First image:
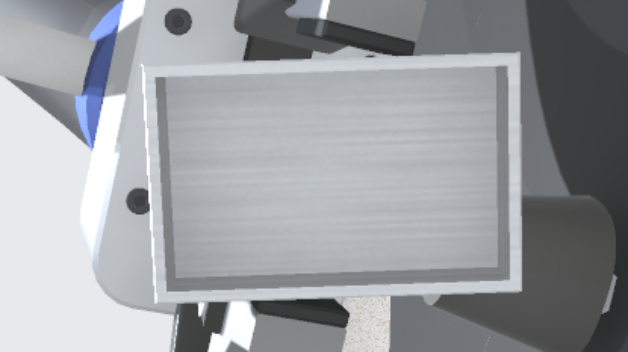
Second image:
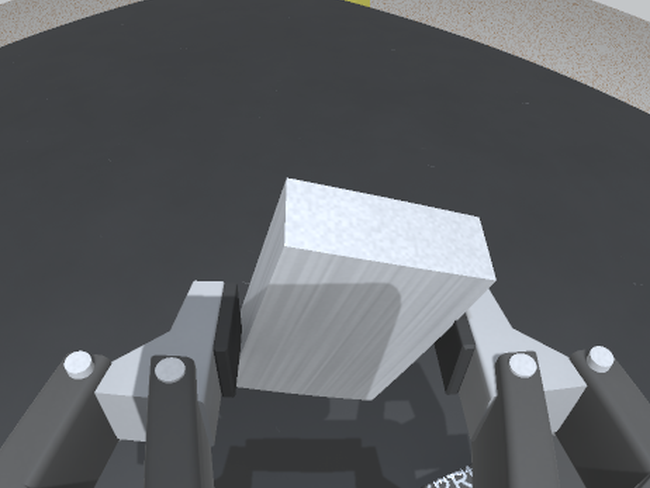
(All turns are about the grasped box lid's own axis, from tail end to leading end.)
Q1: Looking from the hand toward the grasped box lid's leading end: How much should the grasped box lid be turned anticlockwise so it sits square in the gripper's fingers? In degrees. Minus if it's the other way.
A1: +15
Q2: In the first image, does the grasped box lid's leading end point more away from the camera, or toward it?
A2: toward
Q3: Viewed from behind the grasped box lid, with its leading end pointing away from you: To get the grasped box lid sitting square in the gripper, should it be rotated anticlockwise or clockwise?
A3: anticlockwise
